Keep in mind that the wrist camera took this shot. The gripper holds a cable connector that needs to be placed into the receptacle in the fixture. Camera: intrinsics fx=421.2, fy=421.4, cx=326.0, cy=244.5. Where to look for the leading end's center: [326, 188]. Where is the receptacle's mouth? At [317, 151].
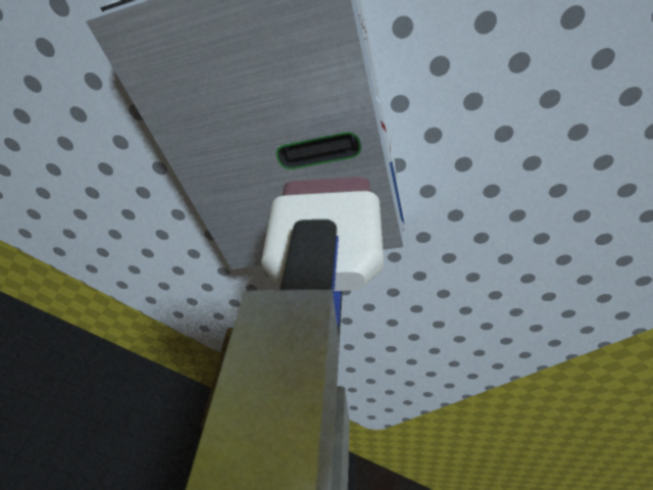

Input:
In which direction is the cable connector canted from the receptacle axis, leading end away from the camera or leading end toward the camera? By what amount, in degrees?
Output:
4° toward
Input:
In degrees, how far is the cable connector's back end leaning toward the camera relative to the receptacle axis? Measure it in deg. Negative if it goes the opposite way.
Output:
-4
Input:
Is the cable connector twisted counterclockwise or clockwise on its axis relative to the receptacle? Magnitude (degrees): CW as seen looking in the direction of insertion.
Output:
10° clockwise
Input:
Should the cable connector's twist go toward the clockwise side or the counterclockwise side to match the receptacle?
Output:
counterclockwise
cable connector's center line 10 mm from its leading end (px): [325, 209]
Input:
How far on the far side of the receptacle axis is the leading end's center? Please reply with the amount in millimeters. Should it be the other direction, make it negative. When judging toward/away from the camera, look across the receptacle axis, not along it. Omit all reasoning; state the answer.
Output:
+3.9
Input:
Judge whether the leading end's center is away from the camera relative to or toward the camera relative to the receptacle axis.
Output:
away
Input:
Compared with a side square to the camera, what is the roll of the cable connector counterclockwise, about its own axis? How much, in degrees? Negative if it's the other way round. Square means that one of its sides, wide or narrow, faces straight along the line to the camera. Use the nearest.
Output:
+9
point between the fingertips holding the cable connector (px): [319, 255]
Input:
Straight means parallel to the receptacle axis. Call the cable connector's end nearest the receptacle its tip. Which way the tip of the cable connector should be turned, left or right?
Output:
It should be turned to the right.
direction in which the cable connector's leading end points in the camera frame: [0.04, -0.74, 0.67]
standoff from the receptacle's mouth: 14.4 mm
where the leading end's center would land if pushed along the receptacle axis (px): [331, 164]
